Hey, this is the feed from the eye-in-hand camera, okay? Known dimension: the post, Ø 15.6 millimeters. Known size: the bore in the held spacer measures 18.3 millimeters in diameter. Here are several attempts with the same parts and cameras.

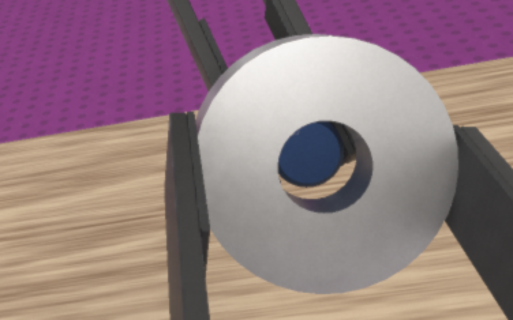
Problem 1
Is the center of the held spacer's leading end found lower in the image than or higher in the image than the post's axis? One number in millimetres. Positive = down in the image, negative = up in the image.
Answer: 0

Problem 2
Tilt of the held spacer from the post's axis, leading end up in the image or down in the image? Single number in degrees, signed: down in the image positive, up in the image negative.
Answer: 0

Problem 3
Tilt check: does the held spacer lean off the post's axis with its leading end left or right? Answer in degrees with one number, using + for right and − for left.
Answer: 0

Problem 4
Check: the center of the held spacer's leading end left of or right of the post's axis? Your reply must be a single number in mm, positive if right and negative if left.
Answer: 0

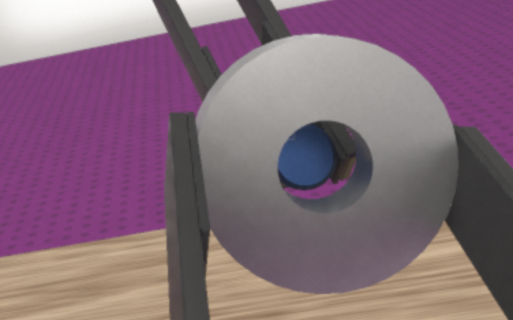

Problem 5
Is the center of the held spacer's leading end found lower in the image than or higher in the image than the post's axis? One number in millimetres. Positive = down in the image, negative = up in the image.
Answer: 0

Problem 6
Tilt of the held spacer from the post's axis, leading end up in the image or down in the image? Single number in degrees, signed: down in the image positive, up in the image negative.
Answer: -11

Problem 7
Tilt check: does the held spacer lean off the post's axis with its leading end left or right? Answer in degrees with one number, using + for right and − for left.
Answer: 0

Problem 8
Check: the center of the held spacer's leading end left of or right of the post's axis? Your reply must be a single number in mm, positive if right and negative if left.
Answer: -2

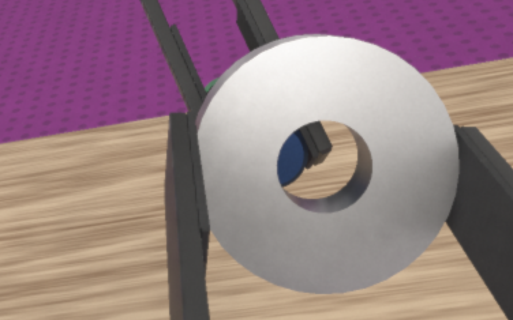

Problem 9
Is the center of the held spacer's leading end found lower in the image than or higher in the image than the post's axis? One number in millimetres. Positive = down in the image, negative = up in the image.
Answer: -2

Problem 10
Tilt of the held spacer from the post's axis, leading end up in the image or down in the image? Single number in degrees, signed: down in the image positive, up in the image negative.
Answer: 0

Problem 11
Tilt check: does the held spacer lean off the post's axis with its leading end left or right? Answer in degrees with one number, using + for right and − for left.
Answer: 1

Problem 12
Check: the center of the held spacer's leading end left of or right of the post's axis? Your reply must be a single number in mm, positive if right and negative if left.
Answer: 7

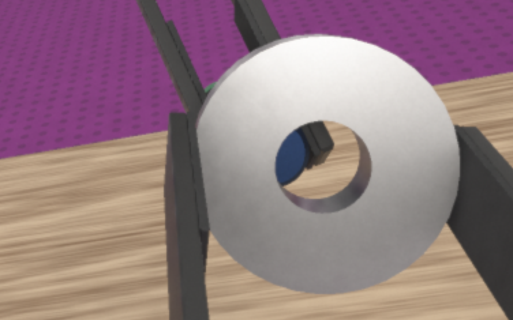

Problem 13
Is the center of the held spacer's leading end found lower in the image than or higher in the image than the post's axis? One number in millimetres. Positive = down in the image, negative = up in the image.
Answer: 0

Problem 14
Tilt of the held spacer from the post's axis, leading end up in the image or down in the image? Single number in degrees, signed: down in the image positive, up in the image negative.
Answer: -2

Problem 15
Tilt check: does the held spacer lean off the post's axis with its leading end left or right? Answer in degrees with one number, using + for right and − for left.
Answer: 5

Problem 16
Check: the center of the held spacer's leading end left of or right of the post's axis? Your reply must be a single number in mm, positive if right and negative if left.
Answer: 8
